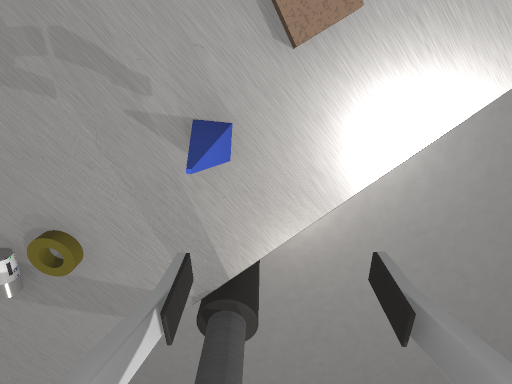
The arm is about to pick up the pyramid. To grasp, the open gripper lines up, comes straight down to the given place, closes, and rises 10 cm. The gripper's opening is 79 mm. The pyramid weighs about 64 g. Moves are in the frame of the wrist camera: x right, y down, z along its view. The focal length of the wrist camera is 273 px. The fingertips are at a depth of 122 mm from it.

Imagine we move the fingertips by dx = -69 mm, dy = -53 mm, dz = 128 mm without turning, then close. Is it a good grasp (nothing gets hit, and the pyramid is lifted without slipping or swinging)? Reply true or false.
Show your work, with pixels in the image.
Open fingertips: [150, 170] and [235, 169]
Their height above the table: 67 mm
Way in: clear.
The fingers overlap it by 27 mm from their tips.
Width at the pads: 19 mm
Once gripped, the pads press on it about 10° from head-on.
Weight: about 64 g
Center of mass: [207, 147], 7 mm horizontally from the middle of where it's gripped
The pads can hold that.
Answer: true
